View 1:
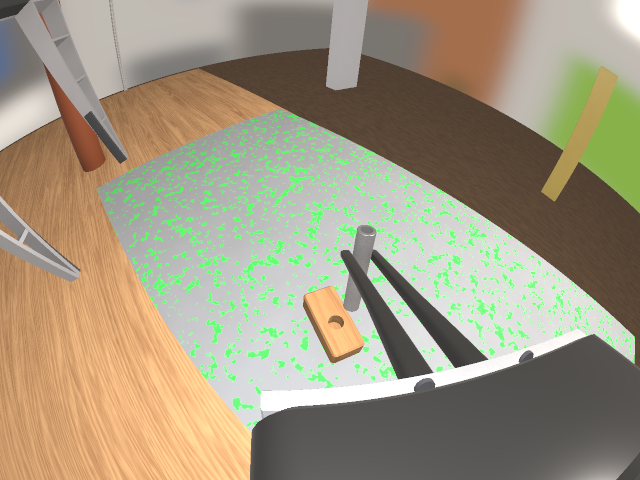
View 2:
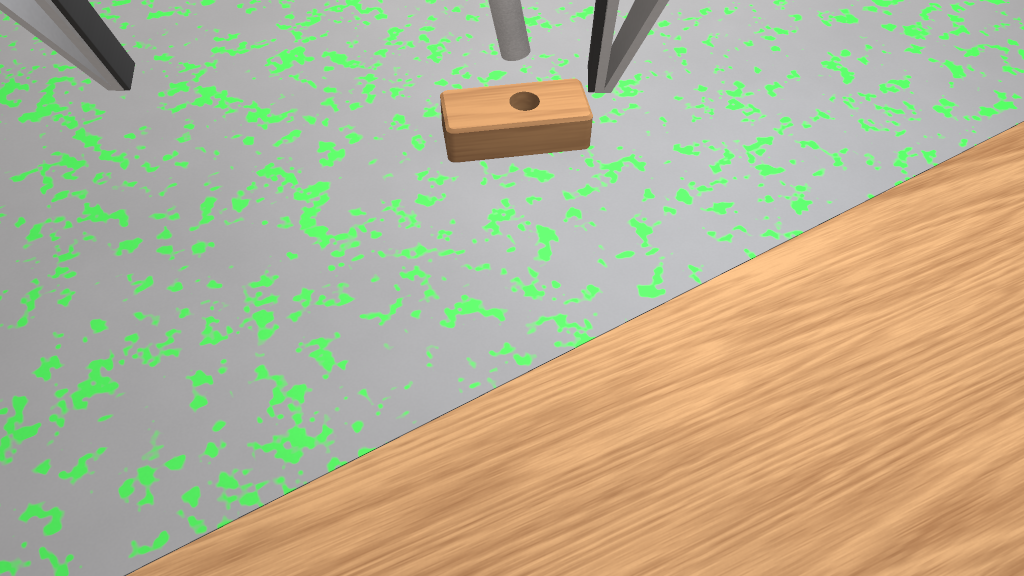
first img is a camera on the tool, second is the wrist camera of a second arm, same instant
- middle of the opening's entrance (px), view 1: (336, 322)
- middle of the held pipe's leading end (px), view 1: (351, 305)
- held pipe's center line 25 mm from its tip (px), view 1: (356, 280)
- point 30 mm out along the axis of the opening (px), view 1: (342, 301)
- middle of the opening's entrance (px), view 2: (524, 101)
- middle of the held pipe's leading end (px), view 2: (515, 52)
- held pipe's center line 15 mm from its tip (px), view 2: (508, 16)
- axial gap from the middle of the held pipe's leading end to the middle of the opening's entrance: 14.6 mm
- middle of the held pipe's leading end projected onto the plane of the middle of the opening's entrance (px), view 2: (515, 84)
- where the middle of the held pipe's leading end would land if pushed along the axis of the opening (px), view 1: (347, 315)
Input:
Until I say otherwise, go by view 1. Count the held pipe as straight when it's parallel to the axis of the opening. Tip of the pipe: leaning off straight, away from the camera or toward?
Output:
Toward
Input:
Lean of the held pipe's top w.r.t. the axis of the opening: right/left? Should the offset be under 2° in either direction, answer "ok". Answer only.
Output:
left
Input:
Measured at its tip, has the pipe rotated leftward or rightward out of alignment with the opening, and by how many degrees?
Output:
Rightward, 4°
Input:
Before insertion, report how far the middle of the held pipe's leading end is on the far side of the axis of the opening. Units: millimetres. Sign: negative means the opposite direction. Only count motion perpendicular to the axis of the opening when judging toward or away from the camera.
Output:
8.5
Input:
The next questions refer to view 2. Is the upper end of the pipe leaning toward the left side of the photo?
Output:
Yes
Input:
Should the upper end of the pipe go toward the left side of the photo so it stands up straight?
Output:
No
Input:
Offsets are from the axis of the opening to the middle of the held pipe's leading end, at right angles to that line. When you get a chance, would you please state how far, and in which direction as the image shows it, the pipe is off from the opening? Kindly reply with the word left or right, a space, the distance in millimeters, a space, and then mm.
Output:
left 3.7 mm
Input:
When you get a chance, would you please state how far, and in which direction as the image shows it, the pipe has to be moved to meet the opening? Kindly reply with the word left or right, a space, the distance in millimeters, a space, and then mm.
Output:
right 3.7 mm
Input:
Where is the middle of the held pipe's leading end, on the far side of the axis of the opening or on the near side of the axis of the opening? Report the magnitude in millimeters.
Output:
far side, 10.0 mm
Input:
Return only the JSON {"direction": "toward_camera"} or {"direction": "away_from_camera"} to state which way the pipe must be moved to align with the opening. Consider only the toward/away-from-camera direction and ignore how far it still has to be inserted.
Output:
{"direction": "toward_camera"}
